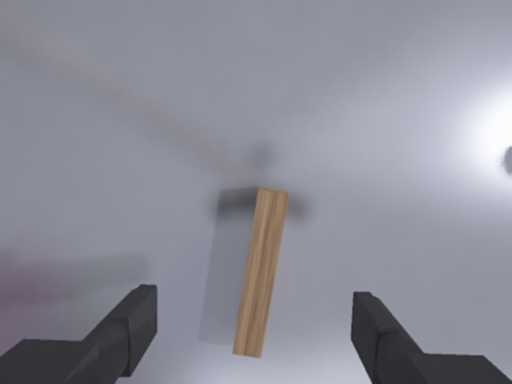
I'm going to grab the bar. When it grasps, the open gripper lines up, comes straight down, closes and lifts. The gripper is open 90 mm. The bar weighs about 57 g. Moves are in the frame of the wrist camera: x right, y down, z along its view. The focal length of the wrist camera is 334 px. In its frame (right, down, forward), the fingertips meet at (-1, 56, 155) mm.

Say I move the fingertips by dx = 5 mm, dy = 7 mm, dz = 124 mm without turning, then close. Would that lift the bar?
Yes

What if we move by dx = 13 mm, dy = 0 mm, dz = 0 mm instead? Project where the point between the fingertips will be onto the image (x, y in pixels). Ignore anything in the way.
(282, 312)

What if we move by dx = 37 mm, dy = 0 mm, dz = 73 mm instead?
(309, 274)

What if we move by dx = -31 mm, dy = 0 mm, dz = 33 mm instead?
(200, 291)
